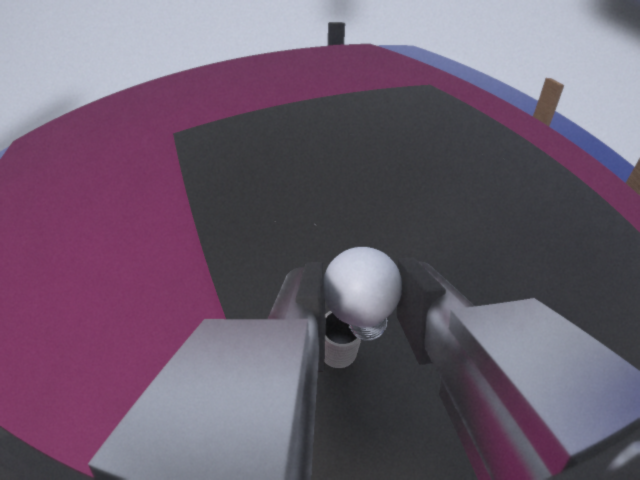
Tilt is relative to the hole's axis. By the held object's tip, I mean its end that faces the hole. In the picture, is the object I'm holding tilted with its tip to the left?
No
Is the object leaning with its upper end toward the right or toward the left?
Its upper end is leaning toward the left.
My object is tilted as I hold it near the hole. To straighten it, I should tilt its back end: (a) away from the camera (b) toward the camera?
a
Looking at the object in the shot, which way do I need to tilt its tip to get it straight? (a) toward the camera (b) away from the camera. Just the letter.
a
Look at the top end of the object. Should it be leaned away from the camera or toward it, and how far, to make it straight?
Away from the camera, 8 degrees
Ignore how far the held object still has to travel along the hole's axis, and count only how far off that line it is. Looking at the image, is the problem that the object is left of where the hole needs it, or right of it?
It's right of it.
